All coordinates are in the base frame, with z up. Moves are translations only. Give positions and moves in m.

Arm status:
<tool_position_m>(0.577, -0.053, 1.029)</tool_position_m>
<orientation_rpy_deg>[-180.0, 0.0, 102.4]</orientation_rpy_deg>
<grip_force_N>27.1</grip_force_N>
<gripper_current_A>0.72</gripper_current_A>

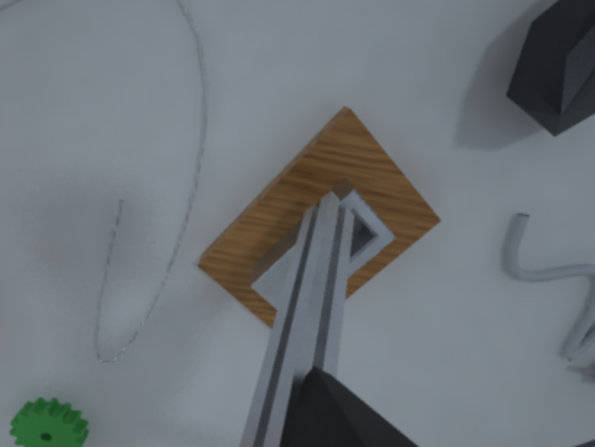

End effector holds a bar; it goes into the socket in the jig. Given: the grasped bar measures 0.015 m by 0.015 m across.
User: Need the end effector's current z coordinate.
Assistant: 1.029 m
